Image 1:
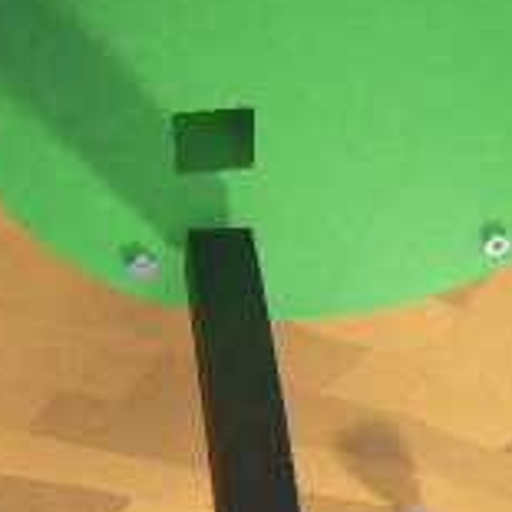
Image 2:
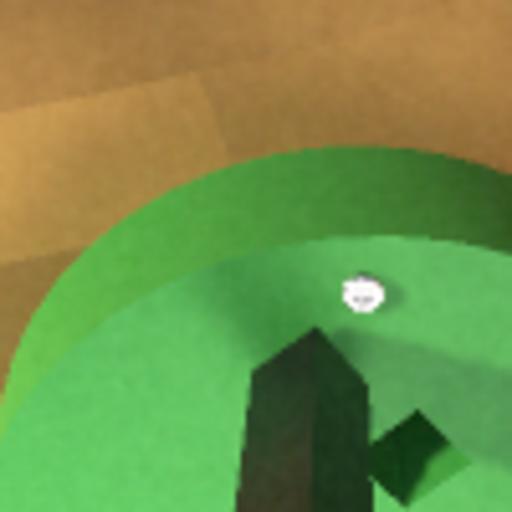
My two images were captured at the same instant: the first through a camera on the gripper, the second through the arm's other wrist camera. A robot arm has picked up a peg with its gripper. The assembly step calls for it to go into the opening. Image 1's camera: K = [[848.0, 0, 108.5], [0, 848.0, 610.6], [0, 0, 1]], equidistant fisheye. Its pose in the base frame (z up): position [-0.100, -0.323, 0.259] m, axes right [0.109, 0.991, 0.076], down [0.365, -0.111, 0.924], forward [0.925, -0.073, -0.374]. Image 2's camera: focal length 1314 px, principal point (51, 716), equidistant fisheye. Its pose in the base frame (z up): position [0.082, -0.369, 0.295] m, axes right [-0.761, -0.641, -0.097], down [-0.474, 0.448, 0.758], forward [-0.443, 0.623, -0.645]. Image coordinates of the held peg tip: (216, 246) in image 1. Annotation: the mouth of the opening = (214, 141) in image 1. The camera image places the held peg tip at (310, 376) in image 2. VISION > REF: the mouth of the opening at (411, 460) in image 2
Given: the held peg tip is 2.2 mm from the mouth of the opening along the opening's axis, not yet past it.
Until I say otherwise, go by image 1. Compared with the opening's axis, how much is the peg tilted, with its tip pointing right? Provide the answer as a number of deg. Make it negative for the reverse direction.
+3

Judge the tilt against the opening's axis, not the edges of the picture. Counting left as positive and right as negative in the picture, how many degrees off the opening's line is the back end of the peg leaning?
3°
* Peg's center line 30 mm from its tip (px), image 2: (304, 501)
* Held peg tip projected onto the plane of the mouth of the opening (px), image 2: (309, 366)

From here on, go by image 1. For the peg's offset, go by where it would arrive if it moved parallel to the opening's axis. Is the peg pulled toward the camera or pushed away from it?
pushed

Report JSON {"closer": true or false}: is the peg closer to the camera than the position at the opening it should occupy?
{"closer": false}
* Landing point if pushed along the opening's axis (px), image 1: (214, 238)
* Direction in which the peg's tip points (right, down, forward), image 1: [-0.06, -0.97, 0.24]

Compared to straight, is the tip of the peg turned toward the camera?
Yes
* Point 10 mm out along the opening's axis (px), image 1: (224, 180)
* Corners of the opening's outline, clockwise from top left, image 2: (349, 459), (417, 409), (473, 462), (405, 508)
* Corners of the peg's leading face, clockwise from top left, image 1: (189, 229), (247, 228), (241, 262), (187, 264)
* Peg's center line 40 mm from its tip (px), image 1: (248, 453)
